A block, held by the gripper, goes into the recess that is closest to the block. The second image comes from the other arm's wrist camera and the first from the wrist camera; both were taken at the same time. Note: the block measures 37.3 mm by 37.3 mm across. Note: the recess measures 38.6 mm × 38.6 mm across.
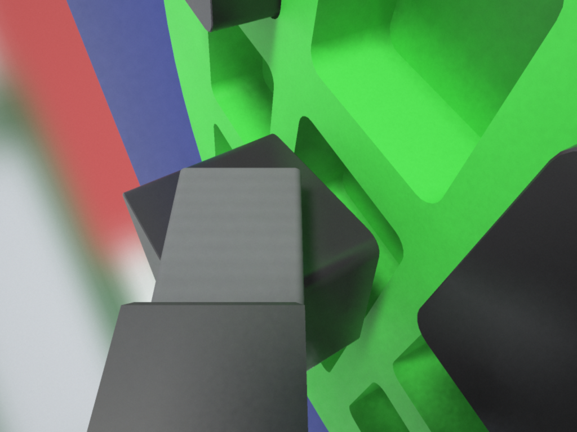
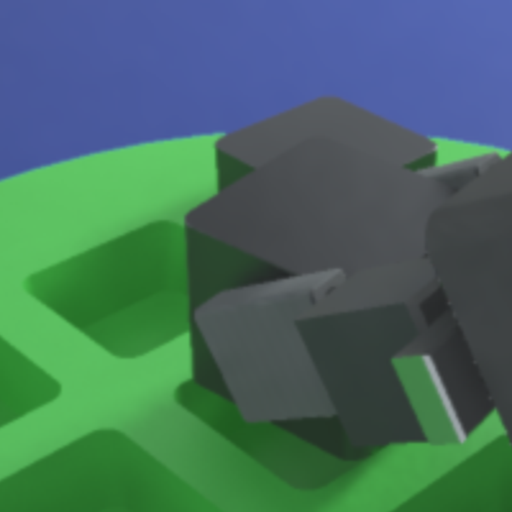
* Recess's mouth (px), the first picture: (333, 223)
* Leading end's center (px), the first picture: (315, 239)
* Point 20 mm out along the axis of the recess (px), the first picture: (256, 258)
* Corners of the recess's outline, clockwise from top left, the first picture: (301, 107), (409, 249), (361, 323), (285, 207)
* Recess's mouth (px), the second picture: (313, 394)
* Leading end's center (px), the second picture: (331, 366)
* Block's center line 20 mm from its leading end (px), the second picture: (334, 274)
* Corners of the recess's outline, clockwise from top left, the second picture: (163, 392), (319, 309), (463, 396), (306, 498)
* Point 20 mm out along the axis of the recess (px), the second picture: (312, 303)
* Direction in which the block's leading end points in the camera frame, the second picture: [-0.05, 0.81, 0.58]
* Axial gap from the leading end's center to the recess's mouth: 6.8 mm
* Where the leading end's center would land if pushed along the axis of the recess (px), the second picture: (331, 395)
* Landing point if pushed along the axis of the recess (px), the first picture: (341, 227)
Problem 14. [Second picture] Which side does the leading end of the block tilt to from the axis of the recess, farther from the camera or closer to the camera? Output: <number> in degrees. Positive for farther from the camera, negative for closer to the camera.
2.0
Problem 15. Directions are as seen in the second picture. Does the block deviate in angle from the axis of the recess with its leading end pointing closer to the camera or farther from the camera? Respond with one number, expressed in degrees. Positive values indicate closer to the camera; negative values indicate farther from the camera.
-2.0
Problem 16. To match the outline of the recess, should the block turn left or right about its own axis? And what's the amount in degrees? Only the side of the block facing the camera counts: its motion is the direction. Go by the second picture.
10.1° left
